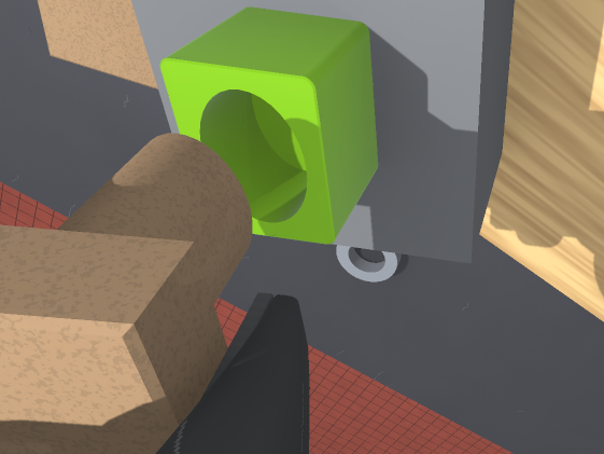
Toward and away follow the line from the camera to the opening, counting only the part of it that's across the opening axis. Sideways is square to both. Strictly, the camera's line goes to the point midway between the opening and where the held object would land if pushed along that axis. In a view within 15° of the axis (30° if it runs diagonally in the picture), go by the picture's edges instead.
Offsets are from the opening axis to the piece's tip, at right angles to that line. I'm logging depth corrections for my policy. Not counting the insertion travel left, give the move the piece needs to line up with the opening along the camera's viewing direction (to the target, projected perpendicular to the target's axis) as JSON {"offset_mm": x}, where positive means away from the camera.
{"offset_mm": 4}

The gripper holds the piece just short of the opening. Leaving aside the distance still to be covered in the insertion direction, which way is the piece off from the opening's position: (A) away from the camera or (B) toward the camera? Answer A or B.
B

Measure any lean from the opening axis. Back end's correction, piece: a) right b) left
b

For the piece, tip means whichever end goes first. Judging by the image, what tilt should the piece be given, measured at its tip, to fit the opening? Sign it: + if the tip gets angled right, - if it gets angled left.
3°

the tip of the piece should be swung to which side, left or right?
right
